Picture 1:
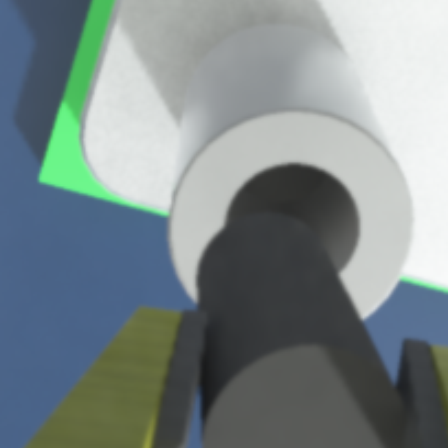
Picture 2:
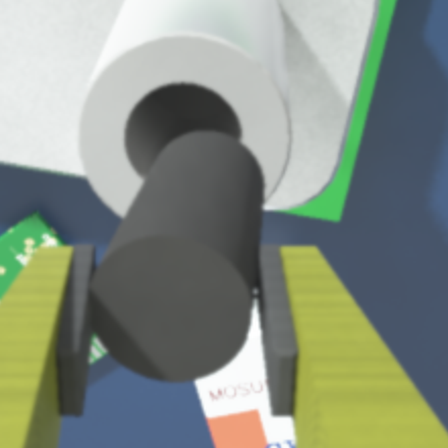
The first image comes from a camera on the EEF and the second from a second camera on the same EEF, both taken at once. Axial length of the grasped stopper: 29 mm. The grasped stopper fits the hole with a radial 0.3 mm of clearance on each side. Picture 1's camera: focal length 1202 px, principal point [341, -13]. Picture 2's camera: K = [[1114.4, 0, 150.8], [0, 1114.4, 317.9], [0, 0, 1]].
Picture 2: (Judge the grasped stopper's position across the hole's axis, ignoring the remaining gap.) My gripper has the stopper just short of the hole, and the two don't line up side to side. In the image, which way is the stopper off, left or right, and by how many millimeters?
Right, 3.5 mm
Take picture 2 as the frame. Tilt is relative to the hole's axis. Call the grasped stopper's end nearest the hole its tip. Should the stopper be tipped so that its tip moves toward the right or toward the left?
Its tip should move toward the left.
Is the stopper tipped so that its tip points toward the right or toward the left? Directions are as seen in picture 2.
Its tip points toward the right.
